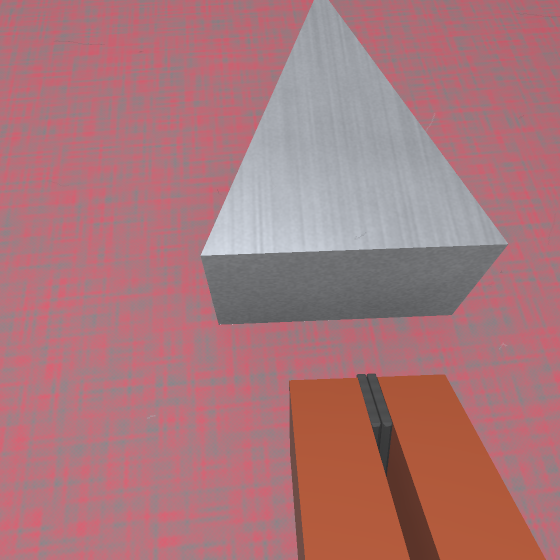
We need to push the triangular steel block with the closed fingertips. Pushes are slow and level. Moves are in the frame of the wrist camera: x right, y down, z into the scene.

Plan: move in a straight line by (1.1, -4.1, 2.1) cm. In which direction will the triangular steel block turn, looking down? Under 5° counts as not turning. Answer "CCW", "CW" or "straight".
CCW

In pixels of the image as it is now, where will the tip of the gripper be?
(392, 220)

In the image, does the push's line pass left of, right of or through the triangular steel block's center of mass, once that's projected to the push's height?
Right of it
